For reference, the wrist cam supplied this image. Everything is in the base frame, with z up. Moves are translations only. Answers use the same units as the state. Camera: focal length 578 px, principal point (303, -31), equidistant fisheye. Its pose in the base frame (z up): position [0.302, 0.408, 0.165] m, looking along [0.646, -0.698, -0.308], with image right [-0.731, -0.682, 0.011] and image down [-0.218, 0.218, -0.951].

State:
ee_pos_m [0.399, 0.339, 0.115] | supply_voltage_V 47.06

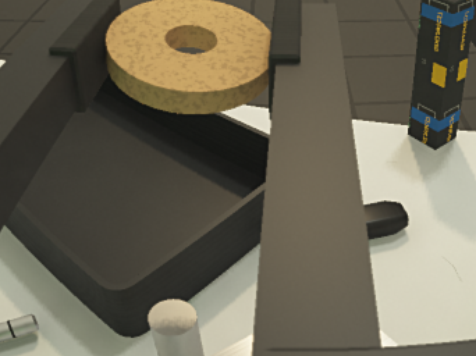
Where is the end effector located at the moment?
[0.399, 0.339, 0.115]
